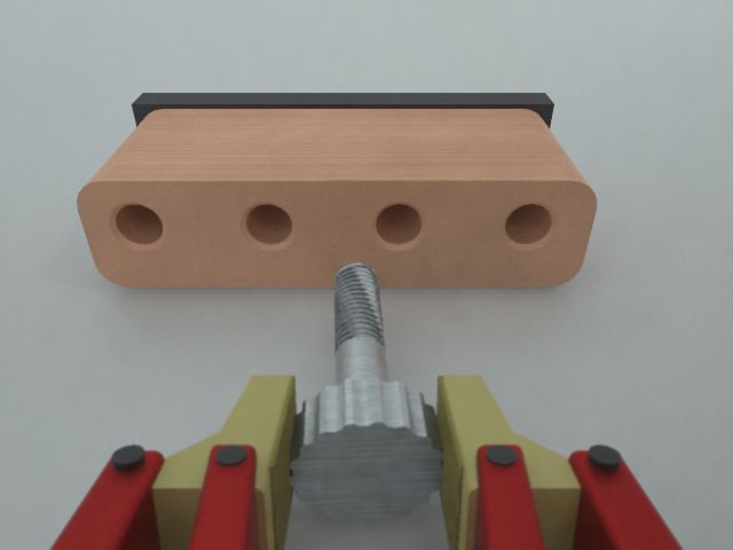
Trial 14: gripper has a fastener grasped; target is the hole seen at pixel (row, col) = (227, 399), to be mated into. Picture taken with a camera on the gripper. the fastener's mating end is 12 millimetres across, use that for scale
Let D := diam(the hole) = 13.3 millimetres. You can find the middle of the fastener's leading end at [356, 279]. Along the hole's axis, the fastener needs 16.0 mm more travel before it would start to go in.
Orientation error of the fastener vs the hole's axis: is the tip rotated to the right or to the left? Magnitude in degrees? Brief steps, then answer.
Tip at [356, 279]
50 mm back along its center line: [364, 423]
If it were straight, that would be at [352, 424]
The difference has a component of 12.0 px to the right
At about 5.01 px/mm, that's 12.0 / 5.01 = 2.4 mm
Its back end leans asin(2.4 / 50) = 3° that way, so its tip points to the left
Final answer: left, 3°

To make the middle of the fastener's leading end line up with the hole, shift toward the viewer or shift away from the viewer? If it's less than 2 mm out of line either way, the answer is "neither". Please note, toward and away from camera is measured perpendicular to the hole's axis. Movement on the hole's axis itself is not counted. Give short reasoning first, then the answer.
Tip at [356, 279], hole at [399, 227]
Gap along the axis ≈ 16.0 mm
Pushed straight in, it lands at [356, 248]
Its miss has a component of 19.8 px away from the viewer
Scale that way ≈ 2.97 px/mm
Offset = 19.8 / 2.97 = 6.7 mm
Final answer: toward

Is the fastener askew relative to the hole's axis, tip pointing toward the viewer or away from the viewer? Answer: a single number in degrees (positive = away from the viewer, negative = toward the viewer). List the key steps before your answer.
If it were straight, the fastener would be seen about 35° from end-on
It's seen about 35° from end-on
Its back end leans 35 - 35 = 0°
Final answer: 0

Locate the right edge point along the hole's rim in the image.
[422, 226]

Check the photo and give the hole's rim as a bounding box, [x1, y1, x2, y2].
[376, 206, 422, 246]

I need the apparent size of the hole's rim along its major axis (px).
46 px

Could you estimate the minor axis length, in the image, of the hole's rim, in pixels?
40 px

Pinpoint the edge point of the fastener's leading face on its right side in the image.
[377, 278]

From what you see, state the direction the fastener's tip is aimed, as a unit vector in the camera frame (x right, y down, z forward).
[-0.05, -0.56, 0.82]
